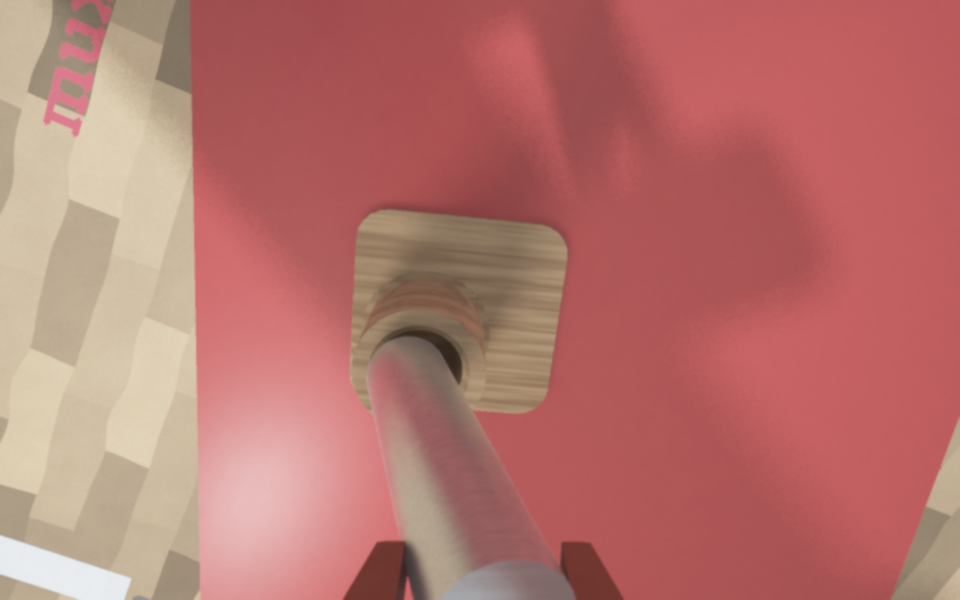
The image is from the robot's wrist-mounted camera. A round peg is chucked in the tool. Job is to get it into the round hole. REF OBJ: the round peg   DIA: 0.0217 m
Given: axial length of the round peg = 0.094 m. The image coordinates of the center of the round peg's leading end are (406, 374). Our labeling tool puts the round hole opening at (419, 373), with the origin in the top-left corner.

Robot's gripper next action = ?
Swing the round peg's rear end 12.2 degrees left and 4.8 degrees away from the camera, pivoting on its tip. Move the round peg 3.3 mm right. Then guide it straight in.
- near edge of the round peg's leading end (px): (412, 336)
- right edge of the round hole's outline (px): (461, 380)
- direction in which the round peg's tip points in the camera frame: [-0.24, -0.26, 0.93]
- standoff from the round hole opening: 3.0 mm
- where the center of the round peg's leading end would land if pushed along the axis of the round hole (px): (407, 370)
